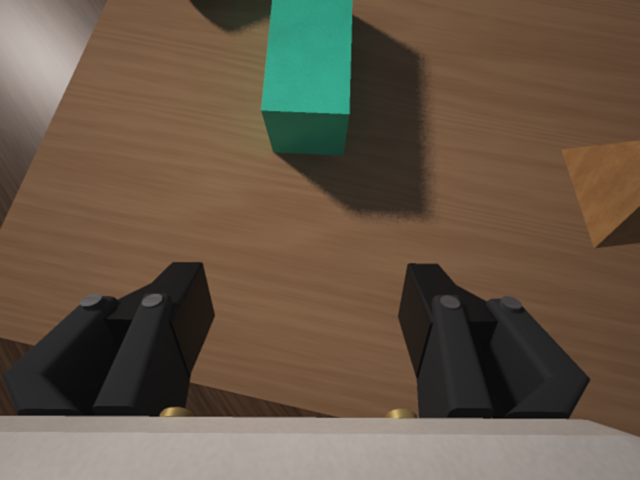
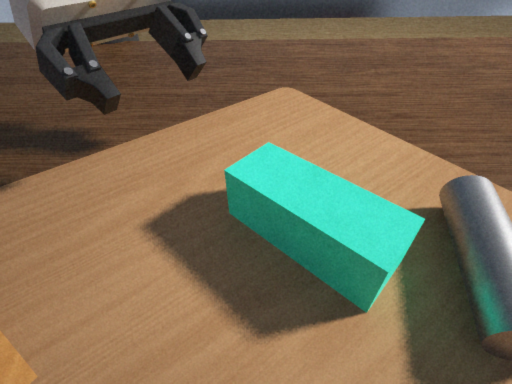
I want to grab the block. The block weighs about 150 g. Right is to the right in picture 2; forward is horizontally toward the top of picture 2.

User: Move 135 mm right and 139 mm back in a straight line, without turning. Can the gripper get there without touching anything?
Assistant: Yes
